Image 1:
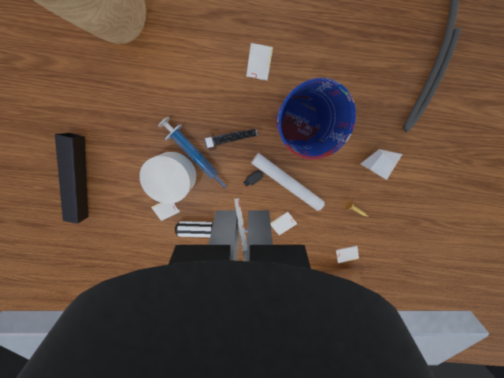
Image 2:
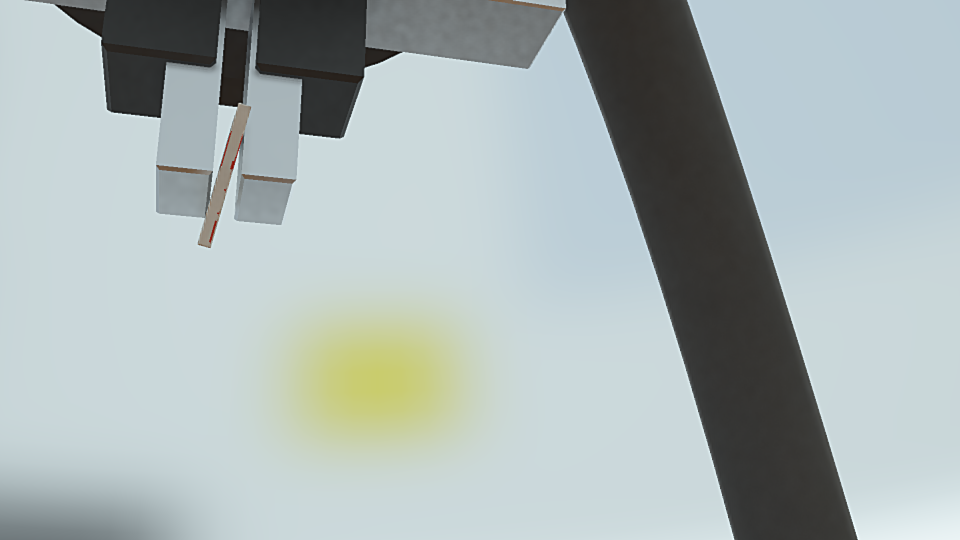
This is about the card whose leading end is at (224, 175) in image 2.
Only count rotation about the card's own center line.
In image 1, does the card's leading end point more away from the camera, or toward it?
Away

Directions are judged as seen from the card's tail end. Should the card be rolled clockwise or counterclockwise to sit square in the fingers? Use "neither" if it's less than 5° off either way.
Clockwise

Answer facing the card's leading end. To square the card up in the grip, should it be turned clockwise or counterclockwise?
Counterclockwise

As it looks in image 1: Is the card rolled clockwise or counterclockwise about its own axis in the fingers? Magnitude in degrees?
Counterclockwise, 11°

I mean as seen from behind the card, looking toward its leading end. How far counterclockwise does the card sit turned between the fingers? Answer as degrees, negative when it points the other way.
+11
